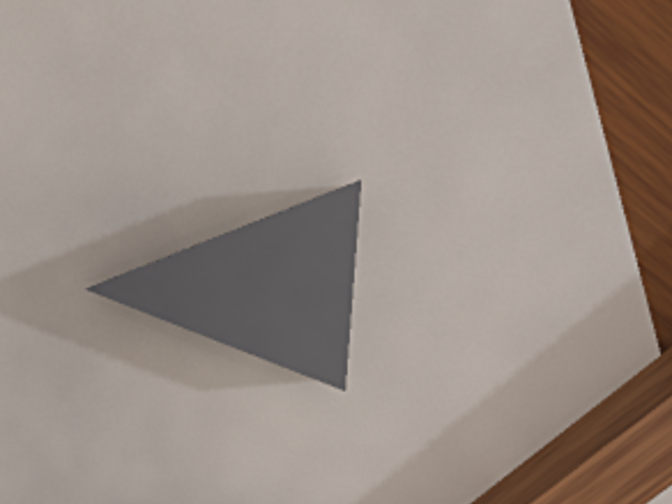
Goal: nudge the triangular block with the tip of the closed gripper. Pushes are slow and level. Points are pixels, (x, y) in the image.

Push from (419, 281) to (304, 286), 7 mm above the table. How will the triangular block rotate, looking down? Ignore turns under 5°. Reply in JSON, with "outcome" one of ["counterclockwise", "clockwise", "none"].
{"outcome": "none"}
